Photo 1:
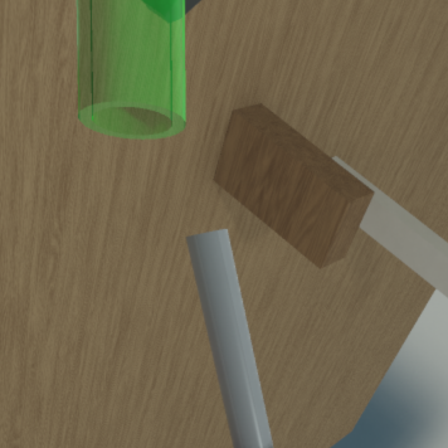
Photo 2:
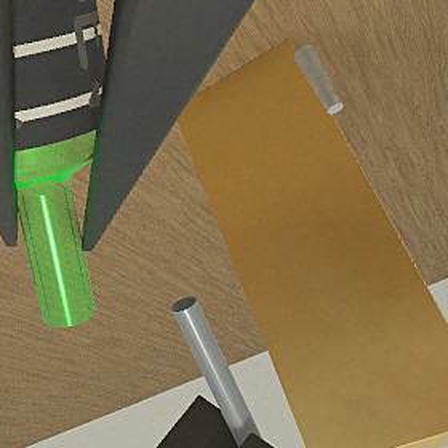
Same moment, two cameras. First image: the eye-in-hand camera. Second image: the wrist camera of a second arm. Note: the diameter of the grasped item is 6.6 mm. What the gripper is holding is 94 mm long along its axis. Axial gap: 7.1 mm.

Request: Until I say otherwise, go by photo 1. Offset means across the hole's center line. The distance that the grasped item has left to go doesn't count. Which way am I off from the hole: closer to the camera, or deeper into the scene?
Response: Deeper into the scene.

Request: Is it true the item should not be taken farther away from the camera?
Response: Yes

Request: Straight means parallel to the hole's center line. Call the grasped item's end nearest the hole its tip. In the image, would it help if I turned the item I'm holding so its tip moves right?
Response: Yes

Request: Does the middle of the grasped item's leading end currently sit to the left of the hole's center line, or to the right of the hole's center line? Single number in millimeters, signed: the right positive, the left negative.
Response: 9.7

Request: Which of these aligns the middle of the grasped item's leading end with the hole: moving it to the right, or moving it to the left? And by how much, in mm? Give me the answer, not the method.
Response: Left, 9.7 mm

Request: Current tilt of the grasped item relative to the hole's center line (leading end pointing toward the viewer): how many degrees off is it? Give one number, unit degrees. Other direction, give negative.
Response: 10
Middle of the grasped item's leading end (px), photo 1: (206, 232)
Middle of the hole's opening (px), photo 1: (132, 121)
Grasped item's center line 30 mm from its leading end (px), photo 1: (246, 416)
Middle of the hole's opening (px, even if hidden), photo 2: (69, 313)
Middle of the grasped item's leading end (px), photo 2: (183, 304)
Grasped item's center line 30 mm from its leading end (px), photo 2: (230, 401)
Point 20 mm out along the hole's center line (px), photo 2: (84, 385)
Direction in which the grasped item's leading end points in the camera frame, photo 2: [-0.45, -0.86, -0.25]
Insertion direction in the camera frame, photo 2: [-0.19, -0.92, -0.36]
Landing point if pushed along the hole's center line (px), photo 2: (180, 278)
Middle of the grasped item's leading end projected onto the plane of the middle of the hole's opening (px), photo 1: (206, 186)
